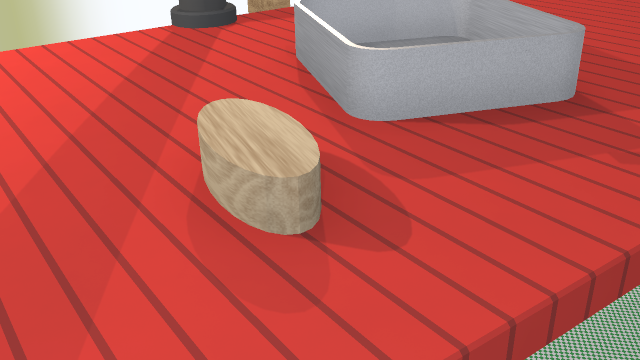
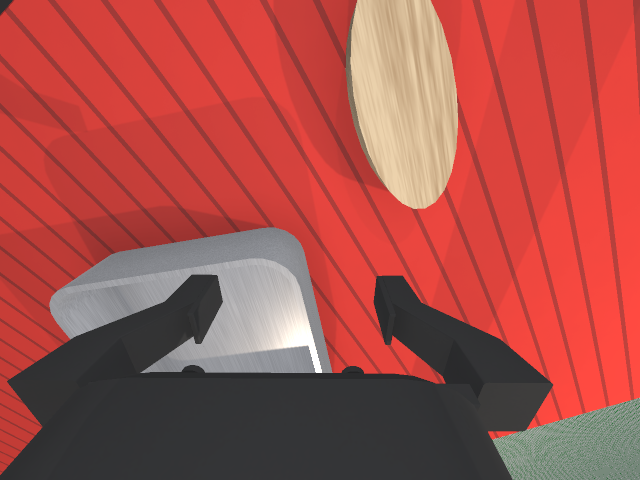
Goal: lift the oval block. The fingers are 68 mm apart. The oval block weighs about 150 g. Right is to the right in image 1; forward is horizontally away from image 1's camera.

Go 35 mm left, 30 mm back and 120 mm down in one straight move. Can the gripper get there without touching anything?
No
